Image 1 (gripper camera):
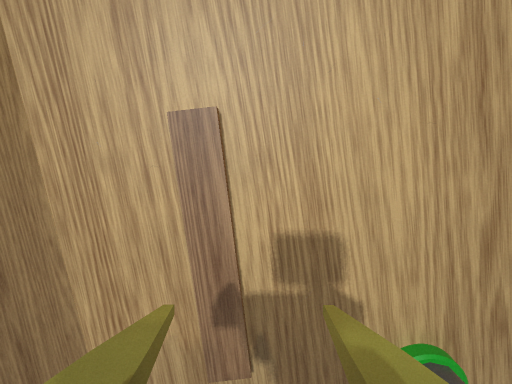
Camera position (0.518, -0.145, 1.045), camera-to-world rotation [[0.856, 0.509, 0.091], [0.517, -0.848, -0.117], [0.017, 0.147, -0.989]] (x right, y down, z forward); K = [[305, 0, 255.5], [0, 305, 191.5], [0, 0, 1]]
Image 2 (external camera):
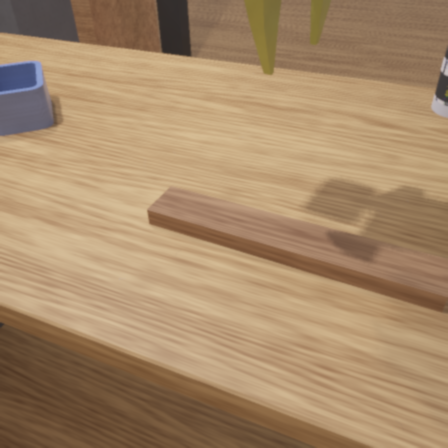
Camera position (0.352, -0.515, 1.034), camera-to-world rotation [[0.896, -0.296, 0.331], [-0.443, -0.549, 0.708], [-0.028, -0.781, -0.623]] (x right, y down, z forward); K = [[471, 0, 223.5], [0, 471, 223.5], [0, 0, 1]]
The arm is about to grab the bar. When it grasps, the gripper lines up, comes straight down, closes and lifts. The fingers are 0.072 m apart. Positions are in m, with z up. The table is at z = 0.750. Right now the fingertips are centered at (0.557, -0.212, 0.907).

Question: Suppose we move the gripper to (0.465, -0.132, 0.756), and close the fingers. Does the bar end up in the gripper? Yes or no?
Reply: No

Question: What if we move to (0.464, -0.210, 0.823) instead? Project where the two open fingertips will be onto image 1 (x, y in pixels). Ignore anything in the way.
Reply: (91, 184) and (190, 185)

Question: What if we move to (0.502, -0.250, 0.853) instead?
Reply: (92, 271) and (202, 271)
